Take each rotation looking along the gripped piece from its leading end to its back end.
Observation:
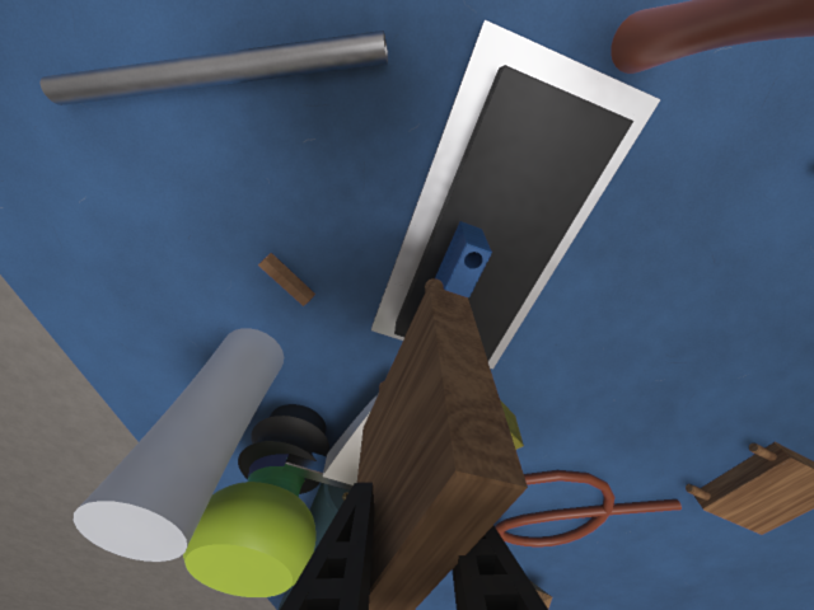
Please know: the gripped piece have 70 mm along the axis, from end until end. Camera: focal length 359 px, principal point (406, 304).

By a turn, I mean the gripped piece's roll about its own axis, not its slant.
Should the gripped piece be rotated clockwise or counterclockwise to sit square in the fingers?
clockwise

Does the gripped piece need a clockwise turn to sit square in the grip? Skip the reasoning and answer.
yes
